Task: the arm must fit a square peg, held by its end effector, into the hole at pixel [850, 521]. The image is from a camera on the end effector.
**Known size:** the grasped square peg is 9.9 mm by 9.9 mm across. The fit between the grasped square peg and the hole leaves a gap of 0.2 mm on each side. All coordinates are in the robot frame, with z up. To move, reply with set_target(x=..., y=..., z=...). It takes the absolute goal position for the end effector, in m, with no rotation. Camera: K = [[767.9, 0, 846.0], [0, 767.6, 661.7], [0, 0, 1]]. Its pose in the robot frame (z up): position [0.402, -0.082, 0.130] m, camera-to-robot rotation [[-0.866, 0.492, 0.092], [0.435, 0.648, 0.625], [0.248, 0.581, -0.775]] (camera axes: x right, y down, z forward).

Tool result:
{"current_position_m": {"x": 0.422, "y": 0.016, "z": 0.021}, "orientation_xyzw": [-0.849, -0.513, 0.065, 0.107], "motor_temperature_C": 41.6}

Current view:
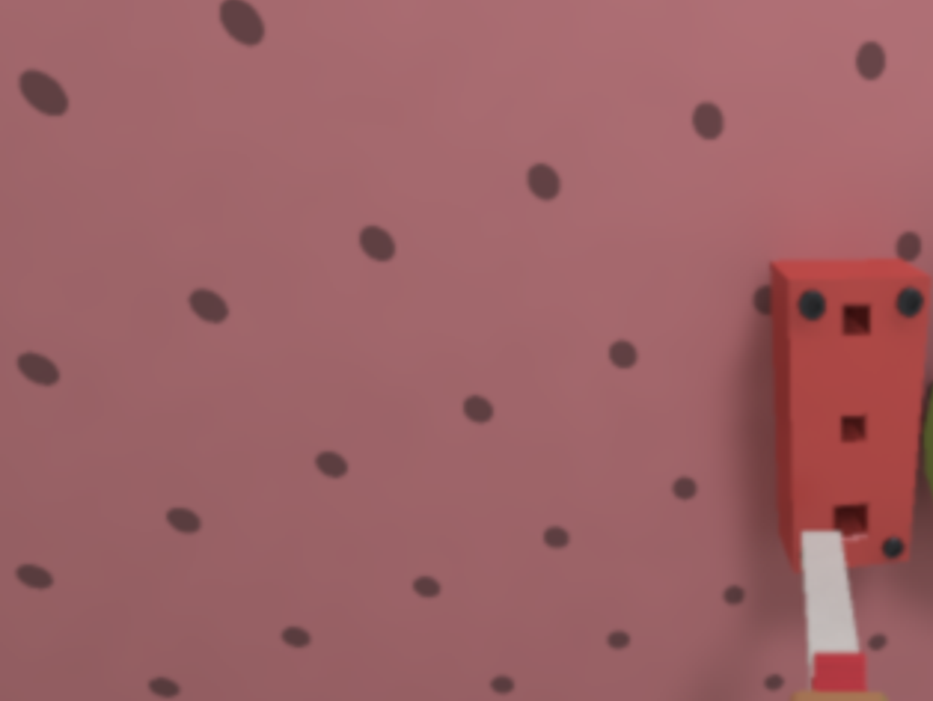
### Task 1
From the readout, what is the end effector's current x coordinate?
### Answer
0.422 m

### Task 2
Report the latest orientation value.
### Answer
[-0.849, -0.513, 0.065, 0.107]

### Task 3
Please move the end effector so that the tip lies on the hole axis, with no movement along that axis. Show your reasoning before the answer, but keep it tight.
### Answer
Now at {"x": 0.422, "y": 0.016, "z": 0.021}
Move by {"x": -0.010, "y": 0.008, "z": 0.000}
x: 0.422 - 0.010 = 0.412
y: 0.016 + 0.008 = 0.024
z: 0.021 + 0.000 = 0.021
=> set_target(x=0.412, y=0.024, z=0.021)
